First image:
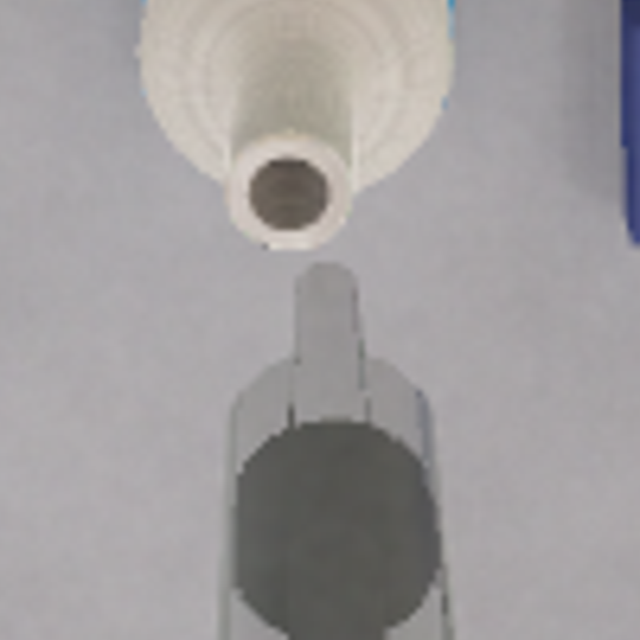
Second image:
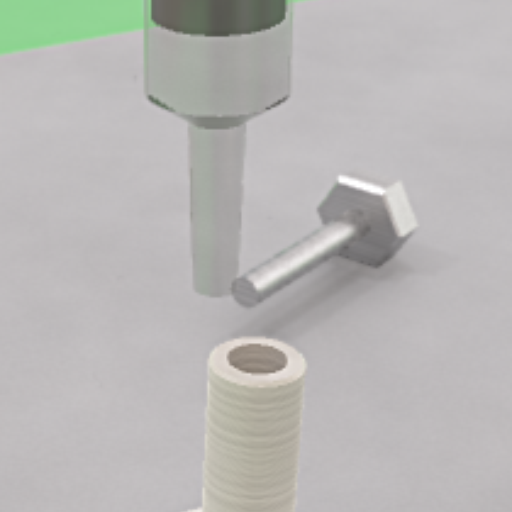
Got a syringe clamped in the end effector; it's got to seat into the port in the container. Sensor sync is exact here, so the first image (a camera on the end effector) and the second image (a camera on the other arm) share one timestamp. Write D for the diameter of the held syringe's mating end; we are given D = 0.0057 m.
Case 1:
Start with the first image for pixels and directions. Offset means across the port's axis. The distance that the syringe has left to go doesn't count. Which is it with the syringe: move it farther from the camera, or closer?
Move it closer to the camera, 4.7 mm.
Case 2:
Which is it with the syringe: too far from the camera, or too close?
Too far from the camera, 4.7 mm.
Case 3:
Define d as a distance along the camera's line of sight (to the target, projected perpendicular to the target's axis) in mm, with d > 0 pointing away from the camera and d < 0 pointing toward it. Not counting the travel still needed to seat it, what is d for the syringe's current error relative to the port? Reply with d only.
4.7
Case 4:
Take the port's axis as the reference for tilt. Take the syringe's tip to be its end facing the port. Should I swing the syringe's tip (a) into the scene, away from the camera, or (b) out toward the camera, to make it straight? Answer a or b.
a
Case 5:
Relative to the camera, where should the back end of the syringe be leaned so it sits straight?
Toward the camera
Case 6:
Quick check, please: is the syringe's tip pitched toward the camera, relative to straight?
Yes
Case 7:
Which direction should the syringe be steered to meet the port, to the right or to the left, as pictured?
It should be steered to the left.
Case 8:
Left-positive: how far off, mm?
-3.0 mm
